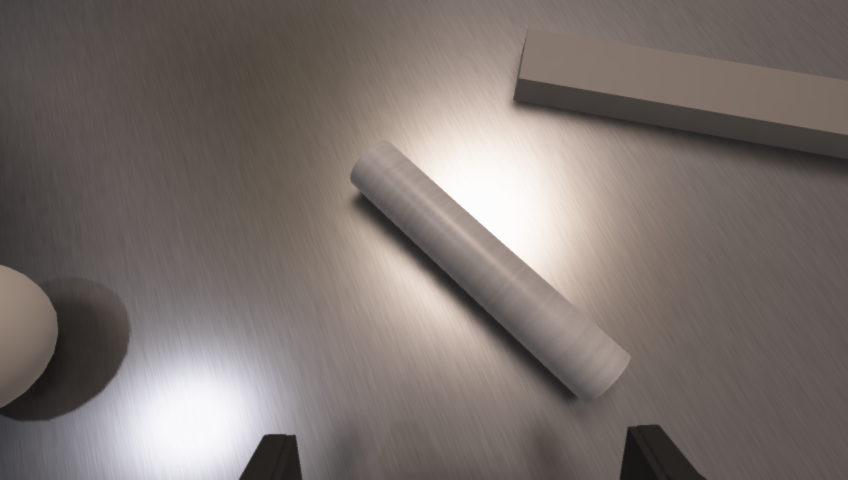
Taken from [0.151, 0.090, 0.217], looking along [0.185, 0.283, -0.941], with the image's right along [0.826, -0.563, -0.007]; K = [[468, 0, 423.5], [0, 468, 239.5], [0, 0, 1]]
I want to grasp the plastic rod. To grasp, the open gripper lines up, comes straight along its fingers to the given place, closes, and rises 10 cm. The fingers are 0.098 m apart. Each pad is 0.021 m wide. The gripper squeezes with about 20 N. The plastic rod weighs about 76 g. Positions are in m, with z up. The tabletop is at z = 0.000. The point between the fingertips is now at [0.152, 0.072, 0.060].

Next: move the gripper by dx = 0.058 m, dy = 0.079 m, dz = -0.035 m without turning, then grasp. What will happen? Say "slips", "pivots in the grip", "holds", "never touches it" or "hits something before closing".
slips
